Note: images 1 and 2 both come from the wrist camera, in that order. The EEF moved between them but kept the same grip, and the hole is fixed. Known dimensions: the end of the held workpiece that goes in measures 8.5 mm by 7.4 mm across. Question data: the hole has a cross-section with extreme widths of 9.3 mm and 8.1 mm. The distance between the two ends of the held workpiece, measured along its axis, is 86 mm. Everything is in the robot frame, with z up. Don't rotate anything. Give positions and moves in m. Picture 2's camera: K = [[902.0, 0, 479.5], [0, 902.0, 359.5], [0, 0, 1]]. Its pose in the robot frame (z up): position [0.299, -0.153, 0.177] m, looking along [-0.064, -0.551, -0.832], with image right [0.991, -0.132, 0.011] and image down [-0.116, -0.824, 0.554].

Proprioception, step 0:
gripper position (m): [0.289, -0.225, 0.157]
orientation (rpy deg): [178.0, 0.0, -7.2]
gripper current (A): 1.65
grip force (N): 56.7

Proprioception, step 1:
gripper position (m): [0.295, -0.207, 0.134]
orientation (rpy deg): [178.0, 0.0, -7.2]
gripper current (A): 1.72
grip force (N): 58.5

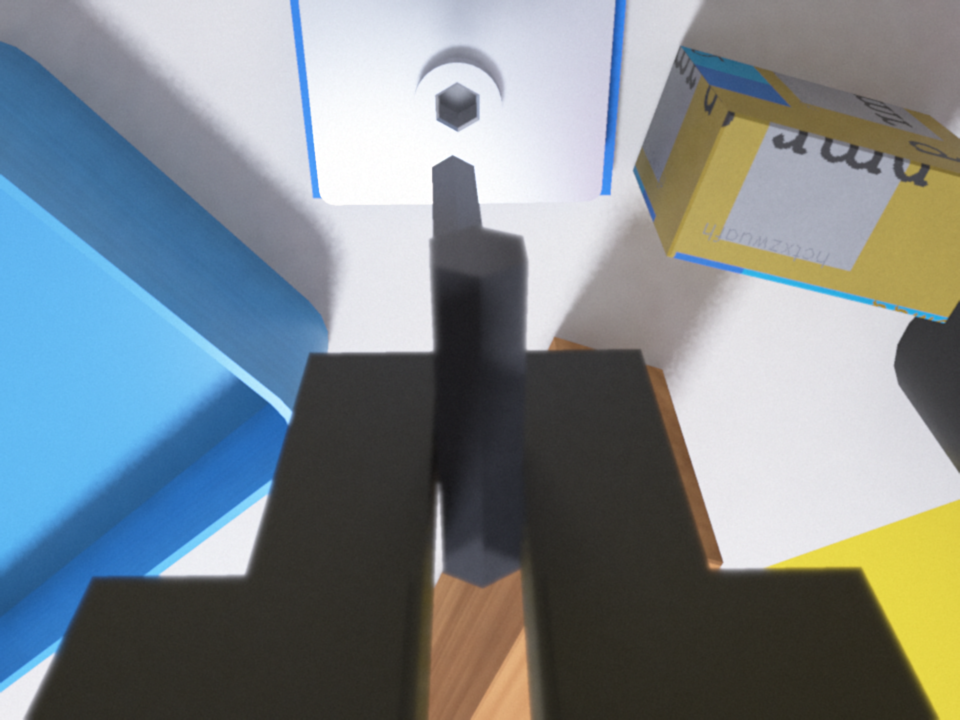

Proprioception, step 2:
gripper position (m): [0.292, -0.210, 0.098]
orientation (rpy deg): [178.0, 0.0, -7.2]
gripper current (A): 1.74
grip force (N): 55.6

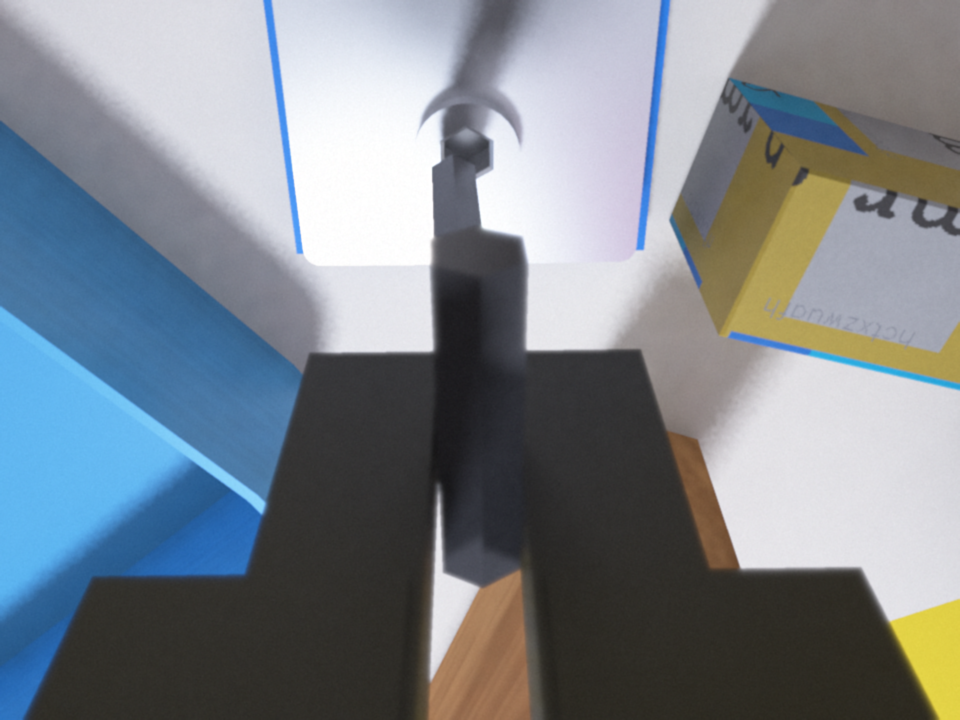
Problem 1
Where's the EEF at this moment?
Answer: [0.292, -0.210, 0.098]
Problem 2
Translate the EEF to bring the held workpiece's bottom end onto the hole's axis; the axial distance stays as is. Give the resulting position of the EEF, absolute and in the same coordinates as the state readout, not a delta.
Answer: [0.294, -0.209, 0.098]
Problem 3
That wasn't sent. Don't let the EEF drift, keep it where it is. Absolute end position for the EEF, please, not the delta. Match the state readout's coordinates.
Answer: [0.292, -0.210, 0.098]
